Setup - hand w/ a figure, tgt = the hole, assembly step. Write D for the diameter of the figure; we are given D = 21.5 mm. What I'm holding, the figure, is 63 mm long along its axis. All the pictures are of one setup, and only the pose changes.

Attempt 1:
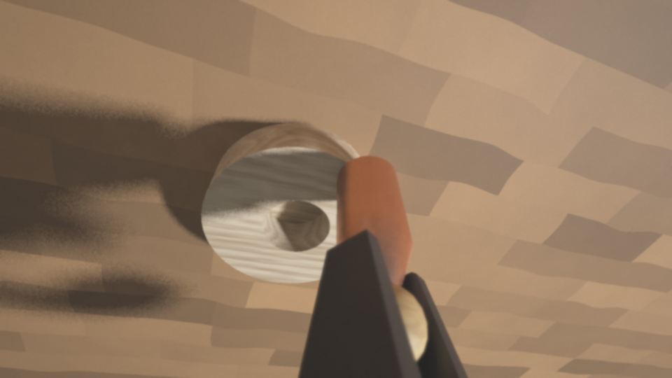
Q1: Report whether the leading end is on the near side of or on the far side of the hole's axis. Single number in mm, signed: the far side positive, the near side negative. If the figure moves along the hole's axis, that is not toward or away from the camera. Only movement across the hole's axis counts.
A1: -20

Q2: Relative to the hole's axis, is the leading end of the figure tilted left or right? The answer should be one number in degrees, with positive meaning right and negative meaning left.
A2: 6
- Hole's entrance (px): [296, 227]
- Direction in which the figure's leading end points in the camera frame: [0.01, -0.64, 0.77]

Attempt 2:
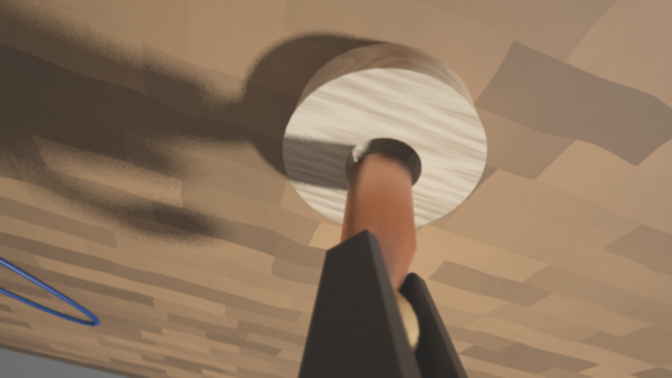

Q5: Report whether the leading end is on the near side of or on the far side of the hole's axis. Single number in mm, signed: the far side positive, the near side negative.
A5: 2

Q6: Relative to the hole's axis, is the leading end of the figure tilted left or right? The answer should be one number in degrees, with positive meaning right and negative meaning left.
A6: 0
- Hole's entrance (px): [382, 169]
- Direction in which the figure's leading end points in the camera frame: [0.12, -0.67, 0.73]

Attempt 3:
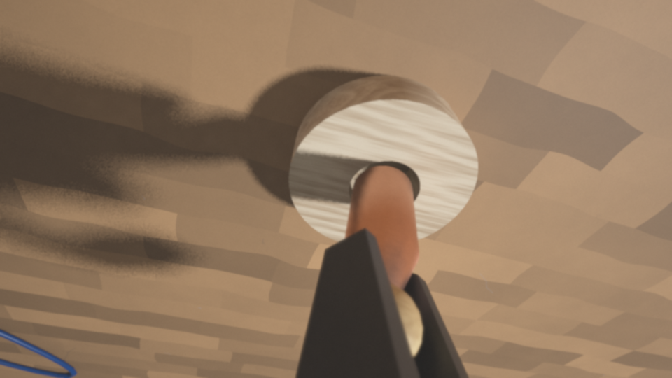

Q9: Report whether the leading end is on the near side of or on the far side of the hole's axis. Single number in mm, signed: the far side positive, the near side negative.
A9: -2

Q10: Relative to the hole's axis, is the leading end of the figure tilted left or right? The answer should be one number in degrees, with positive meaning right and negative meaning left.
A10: 6
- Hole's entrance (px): [384, 190]
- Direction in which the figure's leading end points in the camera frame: [0.14, -0.57, 0.81]

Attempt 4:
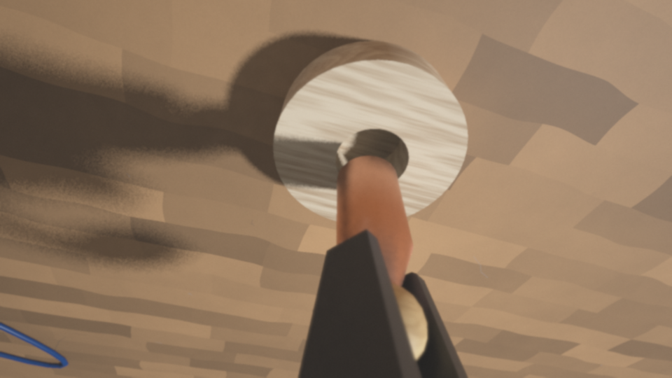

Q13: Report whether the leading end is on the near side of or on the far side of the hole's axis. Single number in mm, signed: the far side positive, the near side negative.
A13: 3

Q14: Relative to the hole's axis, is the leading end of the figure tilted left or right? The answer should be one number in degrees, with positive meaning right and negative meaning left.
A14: 0
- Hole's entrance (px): [372, 161]
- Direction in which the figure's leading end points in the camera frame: [0.01, -0.64, 0.77]

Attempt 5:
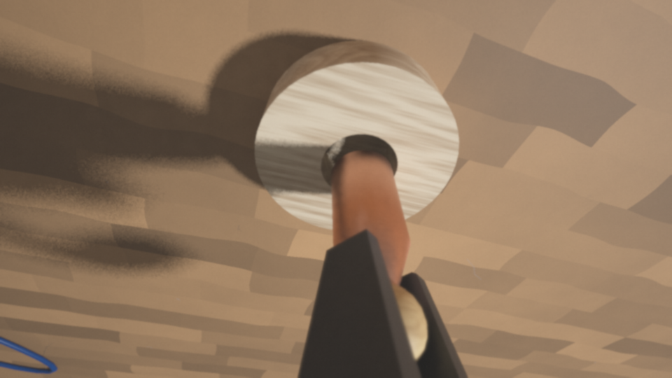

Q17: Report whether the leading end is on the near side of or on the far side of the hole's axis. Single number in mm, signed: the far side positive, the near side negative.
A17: 3

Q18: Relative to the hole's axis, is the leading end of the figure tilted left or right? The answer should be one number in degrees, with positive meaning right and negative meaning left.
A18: -1
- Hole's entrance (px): [359, 167]
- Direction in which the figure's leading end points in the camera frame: [-0.03, -0.68, 0.74]

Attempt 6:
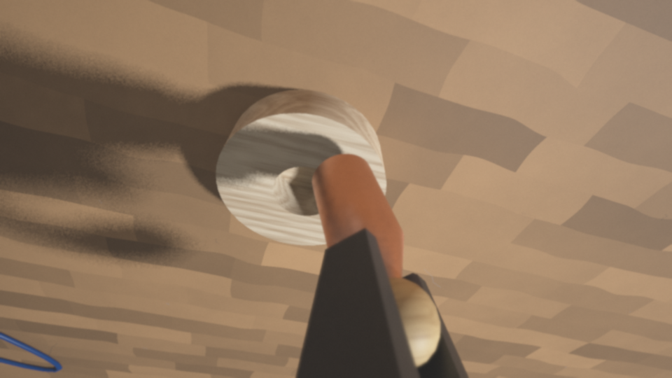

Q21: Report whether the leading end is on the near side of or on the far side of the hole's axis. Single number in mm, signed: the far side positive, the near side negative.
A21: -18

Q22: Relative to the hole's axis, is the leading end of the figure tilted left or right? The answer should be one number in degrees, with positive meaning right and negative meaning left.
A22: -12
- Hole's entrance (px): [305, 192]
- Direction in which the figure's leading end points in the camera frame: [-0.21, -0.62, 0.75]

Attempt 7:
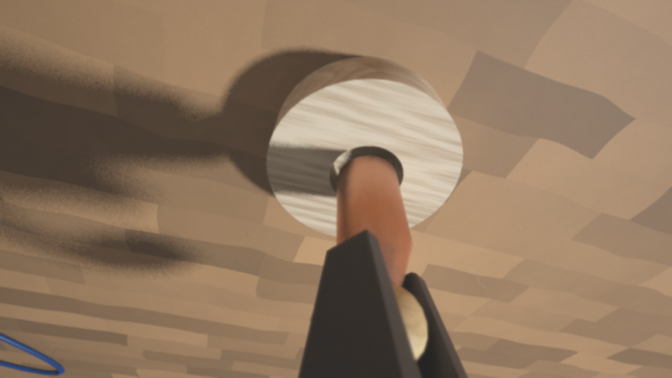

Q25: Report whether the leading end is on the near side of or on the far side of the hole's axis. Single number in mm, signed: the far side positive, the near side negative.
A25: 0

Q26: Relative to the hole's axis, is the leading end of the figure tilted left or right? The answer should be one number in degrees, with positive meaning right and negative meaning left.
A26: 0
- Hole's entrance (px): [366, 177]
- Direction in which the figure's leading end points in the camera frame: [0.01, -0.64, 0.77]

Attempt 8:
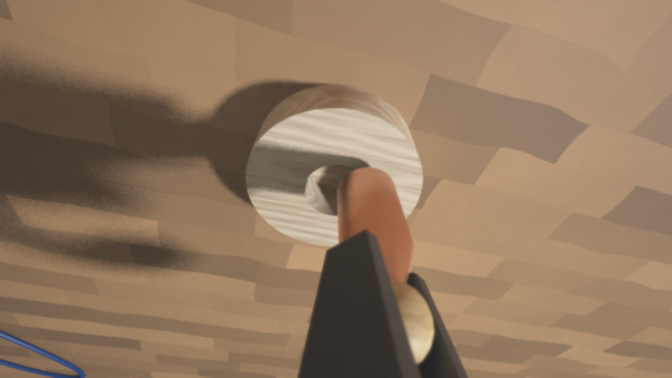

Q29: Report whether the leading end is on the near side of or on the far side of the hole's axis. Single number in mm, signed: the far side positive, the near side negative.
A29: -5

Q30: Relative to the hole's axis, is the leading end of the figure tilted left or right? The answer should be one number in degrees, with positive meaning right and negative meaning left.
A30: -2
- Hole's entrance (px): [337, 192]
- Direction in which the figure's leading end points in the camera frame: [-0.01, -0.54, 0.84]
